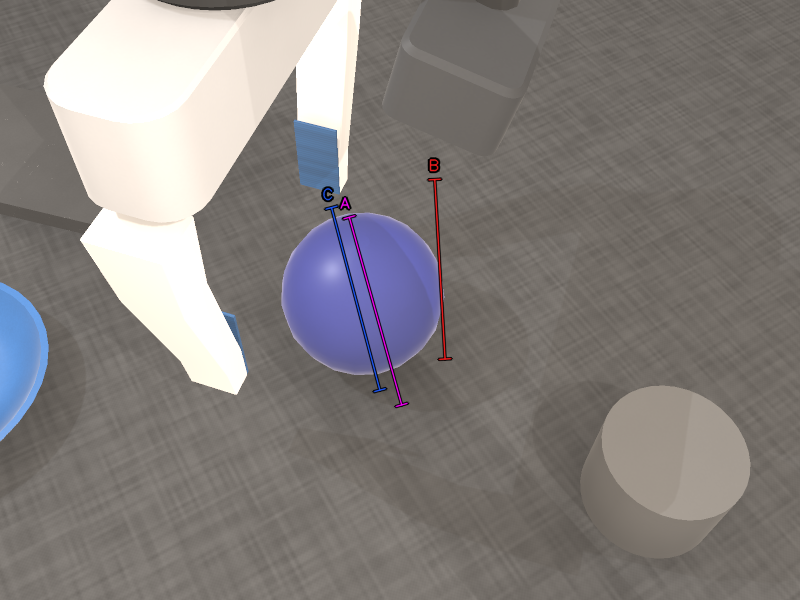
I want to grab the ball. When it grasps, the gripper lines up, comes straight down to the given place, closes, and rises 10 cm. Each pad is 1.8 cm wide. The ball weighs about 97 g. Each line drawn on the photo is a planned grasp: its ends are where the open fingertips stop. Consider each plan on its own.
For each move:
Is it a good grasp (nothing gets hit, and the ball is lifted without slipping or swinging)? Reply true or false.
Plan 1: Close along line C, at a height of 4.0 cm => true
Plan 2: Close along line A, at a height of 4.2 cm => true
